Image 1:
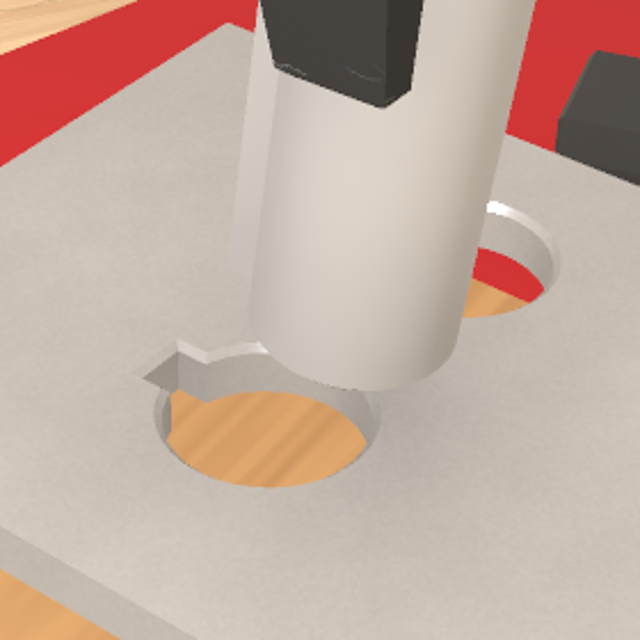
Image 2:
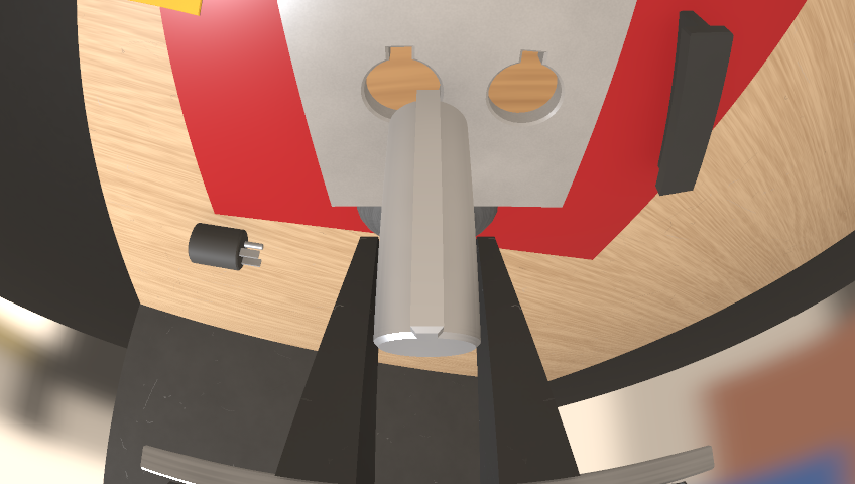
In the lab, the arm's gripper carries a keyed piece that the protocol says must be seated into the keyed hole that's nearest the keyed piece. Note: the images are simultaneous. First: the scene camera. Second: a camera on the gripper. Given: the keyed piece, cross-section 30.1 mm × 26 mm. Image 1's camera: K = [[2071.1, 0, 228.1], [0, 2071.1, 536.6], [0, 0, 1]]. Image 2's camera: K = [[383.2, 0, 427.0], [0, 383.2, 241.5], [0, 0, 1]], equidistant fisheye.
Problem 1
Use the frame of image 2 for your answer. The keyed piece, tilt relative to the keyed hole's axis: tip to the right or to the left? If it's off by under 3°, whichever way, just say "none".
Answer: none
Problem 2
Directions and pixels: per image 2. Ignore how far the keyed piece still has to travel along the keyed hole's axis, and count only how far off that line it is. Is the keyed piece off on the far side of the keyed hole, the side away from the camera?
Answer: Yes
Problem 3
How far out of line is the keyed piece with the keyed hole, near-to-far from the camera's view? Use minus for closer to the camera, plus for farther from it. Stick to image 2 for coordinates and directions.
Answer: +5.6 mm
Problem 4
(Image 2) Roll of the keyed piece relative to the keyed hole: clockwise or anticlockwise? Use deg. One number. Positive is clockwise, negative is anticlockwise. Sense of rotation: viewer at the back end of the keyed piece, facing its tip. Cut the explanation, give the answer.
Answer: 0
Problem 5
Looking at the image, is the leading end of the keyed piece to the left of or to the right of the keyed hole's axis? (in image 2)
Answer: Right
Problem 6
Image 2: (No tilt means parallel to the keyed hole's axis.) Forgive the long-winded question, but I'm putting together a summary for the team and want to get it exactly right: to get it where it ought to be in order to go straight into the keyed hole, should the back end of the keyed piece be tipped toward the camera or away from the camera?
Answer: Toward
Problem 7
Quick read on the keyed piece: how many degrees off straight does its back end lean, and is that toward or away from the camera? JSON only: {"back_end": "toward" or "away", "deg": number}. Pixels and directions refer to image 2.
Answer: {"back_end": "away", "deg": 7}
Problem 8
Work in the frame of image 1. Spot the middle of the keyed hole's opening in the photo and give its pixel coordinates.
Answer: (267, 411)
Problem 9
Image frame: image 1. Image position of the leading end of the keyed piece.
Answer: (352, 324)
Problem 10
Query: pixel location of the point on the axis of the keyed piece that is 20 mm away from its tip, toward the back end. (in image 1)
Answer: (375, 195)
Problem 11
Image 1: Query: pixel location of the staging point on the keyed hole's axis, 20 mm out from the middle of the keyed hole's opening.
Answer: (270, 282)
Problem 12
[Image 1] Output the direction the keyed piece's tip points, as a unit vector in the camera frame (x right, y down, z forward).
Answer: [-0.09, 0.67, 0.73]
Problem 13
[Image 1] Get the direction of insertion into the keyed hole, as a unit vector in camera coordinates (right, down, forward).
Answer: [0.00, 0.73, 0.69]
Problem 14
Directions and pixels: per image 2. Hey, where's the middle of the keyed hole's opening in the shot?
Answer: (402, 92)
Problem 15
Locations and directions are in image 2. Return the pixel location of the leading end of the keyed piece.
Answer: (428, 126)
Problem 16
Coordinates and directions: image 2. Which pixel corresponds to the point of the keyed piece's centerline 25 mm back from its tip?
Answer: (427, 187)
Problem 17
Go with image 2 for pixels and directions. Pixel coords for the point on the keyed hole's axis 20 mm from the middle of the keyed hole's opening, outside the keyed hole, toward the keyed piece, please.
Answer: (398, 128)
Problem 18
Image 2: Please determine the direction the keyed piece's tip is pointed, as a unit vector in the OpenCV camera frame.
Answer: [0.00, -0.89, 0.46]
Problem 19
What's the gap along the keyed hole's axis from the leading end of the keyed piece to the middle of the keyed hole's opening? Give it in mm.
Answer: 11.3 mm
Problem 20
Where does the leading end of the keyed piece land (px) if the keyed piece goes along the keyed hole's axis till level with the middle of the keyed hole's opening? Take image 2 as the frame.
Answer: (428, 106)
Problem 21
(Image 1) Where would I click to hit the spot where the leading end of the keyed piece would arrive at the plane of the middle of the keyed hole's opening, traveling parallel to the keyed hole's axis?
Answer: (348, 395)
